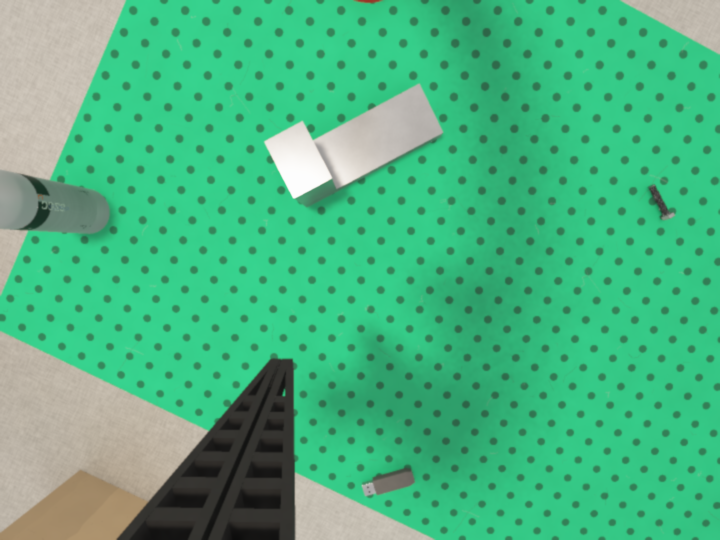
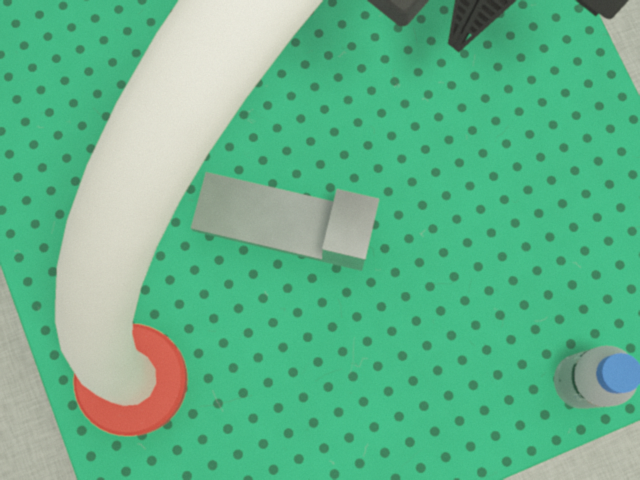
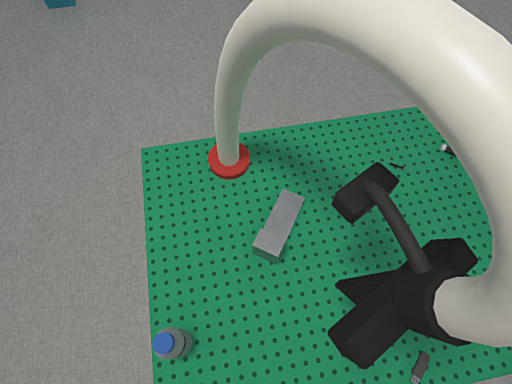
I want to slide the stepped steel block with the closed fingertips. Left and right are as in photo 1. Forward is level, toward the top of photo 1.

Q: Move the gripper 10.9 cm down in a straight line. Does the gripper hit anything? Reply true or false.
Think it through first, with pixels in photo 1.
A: Path of the gripper's tip: (282, 363) to (316, 313)
Height above the table: 17.3 cm to 6.4 cm
Nothing is in the way.
Answer: false
